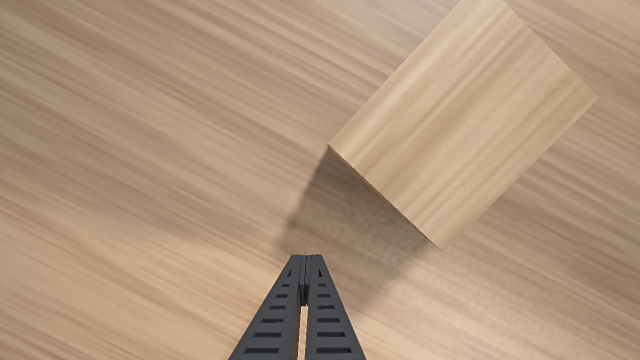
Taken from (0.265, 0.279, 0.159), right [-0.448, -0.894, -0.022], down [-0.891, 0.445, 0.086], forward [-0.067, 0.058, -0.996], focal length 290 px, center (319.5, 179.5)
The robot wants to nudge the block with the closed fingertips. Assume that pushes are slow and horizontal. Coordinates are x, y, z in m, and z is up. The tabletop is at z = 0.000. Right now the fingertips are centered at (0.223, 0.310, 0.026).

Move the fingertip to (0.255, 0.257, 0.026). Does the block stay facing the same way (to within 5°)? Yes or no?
No

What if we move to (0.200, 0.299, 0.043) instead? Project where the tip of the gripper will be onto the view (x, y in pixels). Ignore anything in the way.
(351, 317)

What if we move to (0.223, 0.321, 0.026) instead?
(286, 276)

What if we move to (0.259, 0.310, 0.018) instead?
(275, 195)

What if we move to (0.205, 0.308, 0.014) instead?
(328, 284)
